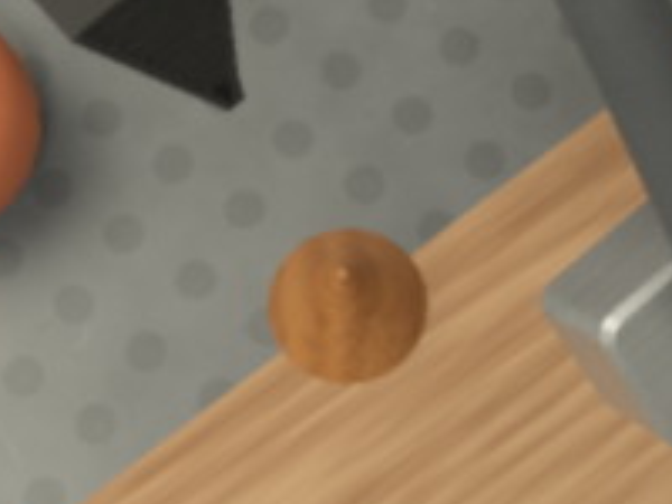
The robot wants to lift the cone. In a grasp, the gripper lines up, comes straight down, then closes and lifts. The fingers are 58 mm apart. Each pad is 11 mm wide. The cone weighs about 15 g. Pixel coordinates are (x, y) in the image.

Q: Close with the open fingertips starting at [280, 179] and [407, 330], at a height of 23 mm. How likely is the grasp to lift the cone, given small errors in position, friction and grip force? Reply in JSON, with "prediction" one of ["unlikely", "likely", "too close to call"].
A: {"prediction": "too close to call"}
